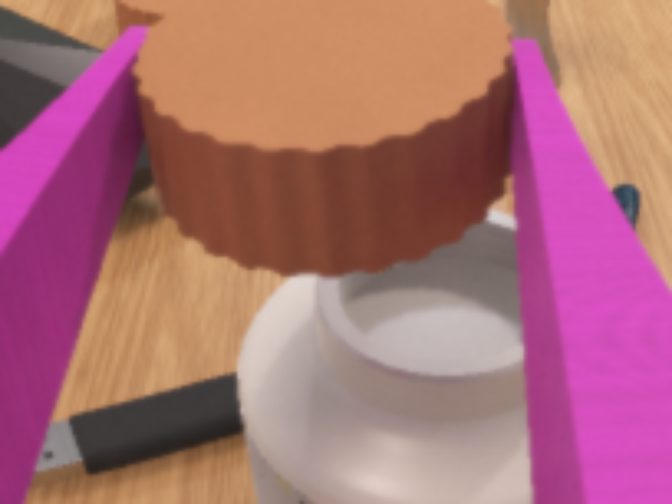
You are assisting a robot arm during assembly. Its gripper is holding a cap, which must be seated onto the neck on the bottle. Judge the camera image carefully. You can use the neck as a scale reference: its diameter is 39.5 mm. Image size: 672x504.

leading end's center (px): [333, 160]
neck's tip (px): [448, 283]
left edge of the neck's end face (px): [319, 286]
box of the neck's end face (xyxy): [320, 205, 577, 375]
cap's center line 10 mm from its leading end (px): [327, 95]
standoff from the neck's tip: 28.0 mm
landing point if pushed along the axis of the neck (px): [343, 314]

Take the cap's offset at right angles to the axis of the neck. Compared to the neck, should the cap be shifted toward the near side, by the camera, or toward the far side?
Toward the far side, 6.1 mm.

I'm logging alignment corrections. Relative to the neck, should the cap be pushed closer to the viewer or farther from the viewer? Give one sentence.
It should be pushed farther from the viewer.
